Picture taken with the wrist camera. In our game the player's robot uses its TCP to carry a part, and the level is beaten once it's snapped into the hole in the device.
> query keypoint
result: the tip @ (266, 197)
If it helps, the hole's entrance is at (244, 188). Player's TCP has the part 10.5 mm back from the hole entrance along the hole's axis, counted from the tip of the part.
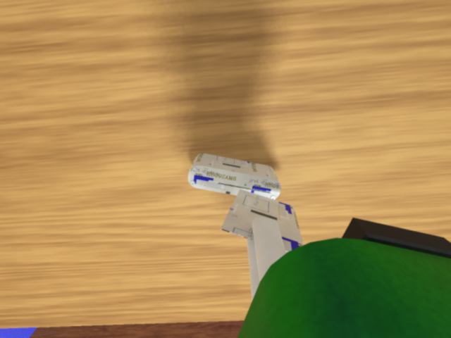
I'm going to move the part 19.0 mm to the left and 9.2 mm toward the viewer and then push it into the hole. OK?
Not yet. Swing the part's tail end 8° to the right and 13° away from the viewer, pivoting on its tip. Then make that move, and push it straight in.
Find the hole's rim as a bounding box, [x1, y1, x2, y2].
[218, 182, 269, 193]
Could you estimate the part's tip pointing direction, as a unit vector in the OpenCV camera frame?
[0.20, -0.20, 0.96]
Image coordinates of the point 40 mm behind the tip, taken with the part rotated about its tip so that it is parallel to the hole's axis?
(273, 222)
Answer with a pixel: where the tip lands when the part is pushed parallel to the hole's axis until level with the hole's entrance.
(264, 192)
